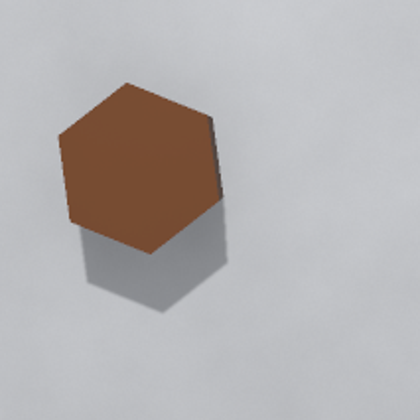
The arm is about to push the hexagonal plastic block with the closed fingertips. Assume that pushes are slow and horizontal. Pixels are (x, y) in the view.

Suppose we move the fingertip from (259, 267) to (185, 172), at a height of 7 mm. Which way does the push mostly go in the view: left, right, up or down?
up

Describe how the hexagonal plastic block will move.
It slides, and turns counterclockwise by about 35° (seen from above).
